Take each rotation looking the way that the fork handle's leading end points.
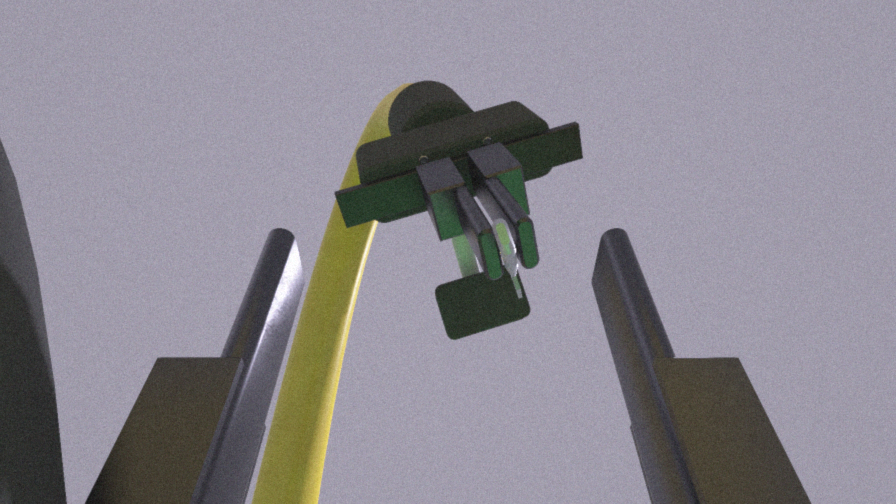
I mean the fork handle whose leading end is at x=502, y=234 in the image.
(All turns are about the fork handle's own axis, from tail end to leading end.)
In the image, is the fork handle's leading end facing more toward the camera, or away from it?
toward
